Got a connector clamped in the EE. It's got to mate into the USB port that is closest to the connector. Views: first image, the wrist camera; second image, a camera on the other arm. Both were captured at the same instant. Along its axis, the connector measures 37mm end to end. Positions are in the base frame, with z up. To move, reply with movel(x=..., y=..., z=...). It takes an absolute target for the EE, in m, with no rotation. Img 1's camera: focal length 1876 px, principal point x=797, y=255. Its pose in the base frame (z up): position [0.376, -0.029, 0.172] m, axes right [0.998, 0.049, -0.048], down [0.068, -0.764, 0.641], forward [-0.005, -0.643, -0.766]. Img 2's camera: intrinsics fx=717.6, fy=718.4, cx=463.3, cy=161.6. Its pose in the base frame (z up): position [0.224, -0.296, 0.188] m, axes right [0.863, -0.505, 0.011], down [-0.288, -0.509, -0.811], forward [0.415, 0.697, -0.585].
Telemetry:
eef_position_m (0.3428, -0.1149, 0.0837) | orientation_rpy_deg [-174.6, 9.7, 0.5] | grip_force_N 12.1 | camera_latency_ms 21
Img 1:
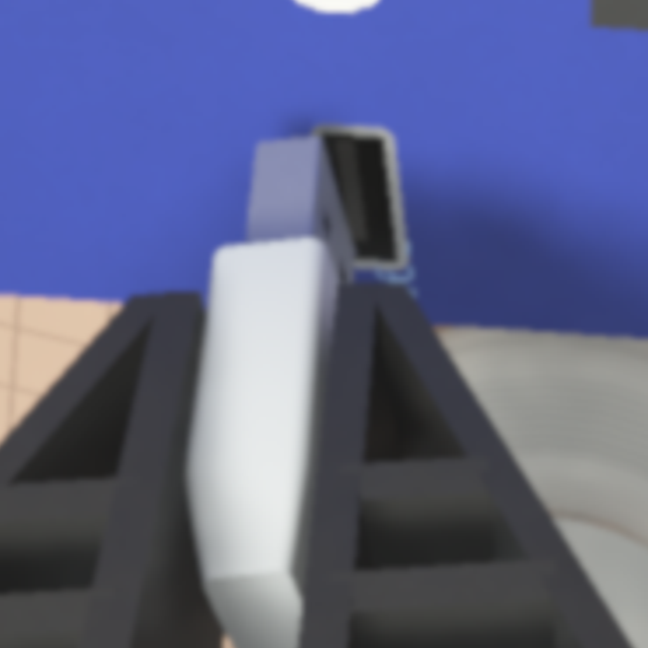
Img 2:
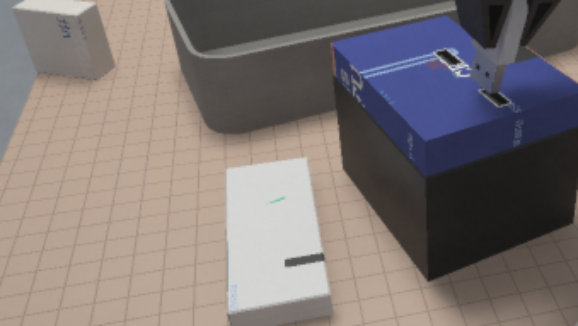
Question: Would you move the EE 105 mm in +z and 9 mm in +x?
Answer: movel(x=0.3518, y=-0.1149, z=0.1887)

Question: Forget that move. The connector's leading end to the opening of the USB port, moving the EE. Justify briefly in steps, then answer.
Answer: Now at (0.3428, -0.1149, 0.0837)
Move by (0.0027, -0.0030, -0.0040)
x: 0.3428 + 0.0027 = 0.3455
y: -0.1149 - 0.0030 = -0.1179
z: 0.0837 - 0.0040 = 0.0797
Answer: movel(x=0.3455, y=-0.1179, z=0.0797)
